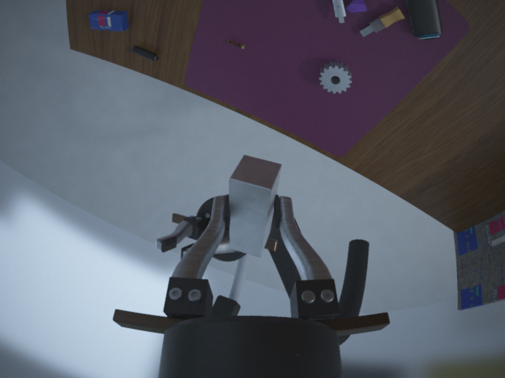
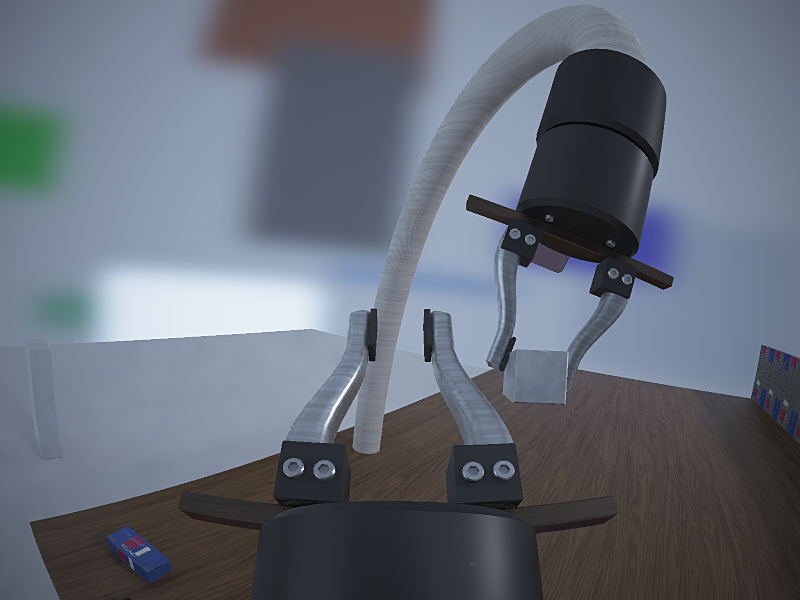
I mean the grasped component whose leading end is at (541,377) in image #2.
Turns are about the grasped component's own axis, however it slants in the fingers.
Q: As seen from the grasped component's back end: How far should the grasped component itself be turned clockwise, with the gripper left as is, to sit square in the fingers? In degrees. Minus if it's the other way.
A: -18.0
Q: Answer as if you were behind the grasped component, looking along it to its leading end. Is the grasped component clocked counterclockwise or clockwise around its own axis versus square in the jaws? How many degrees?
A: Clockwise, 18.0°
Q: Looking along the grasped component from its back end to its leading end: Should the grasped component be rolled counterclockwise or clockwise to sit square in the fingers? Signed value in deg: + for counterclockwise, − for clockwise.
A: +18.0
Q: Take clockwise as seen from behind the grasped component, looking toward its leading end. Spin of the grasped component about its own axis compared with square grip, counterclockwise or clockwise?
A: Clockwise
